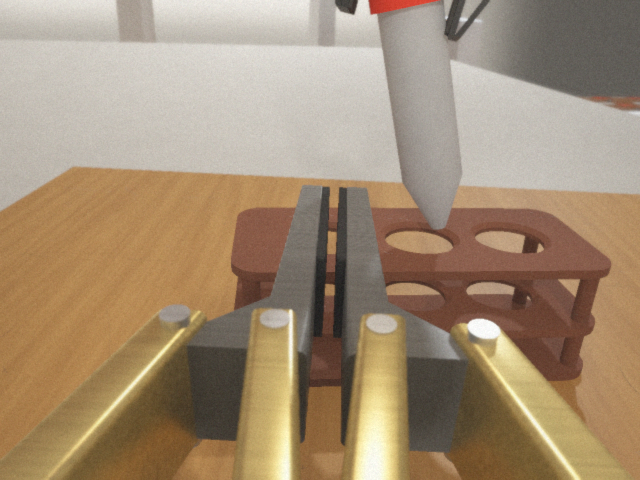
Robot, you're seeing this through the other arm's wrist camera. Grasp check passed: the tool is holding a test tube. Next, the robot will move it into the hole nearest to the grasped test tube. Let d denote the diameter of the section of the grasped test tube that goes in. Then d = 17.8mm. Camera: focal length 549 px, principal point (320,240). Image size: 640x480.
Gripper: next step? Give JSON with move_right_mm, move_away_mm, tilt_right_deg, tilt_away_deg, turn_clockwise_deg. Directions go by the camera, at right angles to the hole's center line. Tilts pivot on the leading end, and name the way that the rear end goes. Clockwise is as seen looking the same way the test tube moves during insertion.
{"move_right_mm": -5.3, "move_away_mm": -4.0, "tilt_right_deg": 14, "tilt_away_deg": 1, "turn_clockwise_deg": 0}

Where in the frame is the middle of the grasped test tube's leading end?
(438,226)

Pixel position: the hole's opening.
(419,236)

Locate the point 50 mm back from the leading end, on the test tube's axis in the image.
(416,60)

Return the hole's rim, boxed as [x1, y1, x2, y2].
[385, 223, 454, 250]

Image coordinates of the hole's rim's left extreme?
(385,232)

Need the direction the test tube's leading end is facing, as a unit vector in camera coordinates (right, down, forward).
[0.20, 0.91, 0.36]

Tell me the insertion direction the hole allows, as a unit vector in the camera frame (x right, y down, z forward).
[-0.03, 0.91, 0.41]

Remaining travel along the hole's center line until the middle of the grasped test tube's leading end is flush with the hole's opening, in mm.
2.3 mm

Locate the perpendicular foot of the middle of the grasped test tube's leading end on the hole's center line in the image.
(420,229)

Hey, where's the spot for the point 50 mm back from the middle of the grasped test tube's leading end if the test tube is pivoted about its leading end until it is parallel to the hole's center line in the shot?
(460,57)

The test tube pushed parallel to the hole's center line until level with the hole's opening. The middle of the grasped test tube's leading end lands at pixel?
(437,233)
